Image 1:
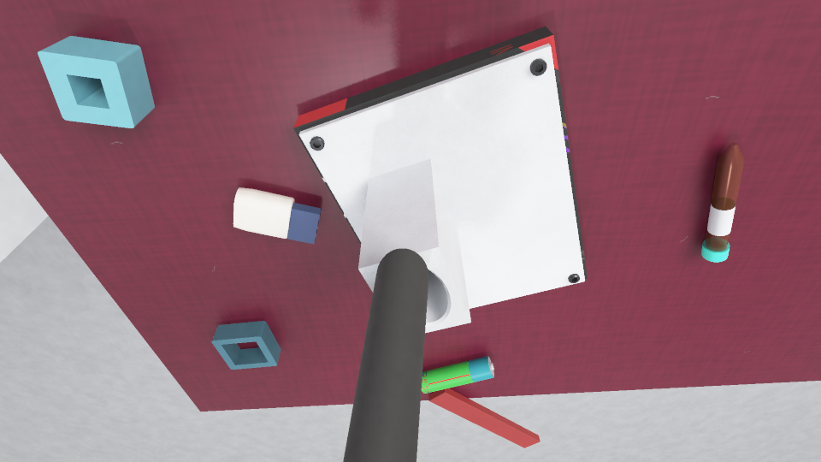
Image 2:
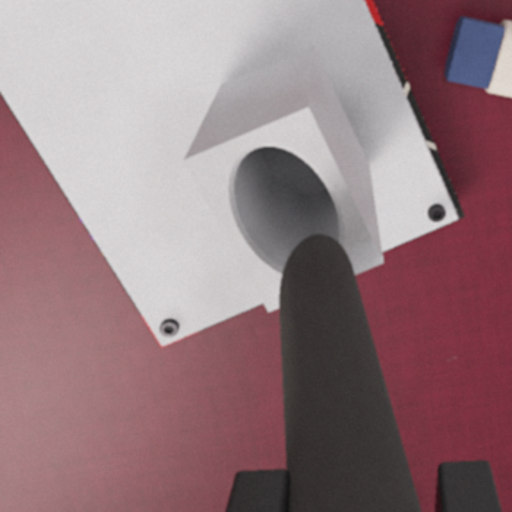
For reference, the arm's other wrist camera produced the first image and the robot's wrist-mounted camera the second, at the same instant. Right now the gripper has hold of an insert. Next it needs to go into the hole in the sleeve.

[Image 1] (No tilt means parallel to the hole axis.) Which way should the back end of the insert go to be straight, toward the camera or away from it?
Toward the camera, by 5°.
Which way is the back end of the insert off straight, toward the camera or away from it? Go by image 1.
Away from the camera, by 5°.
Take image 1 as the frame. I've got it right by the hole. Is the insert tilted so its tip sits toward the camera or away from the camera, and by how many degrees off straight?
Tip toward the camera, 5°
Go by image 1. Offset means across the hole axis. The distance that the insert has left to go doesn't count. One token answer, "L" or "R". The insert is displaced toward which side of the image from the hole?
L
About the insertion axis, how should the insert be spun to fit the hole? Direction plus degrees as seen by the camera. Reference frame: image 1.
CCW 24°
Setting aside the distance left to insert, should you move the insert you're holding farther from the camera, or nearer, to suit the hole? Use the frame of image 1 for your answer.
Farther
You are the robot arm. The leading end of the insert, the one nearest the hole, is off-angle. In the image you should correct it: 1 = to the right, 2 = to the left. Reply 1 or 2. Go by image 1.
2
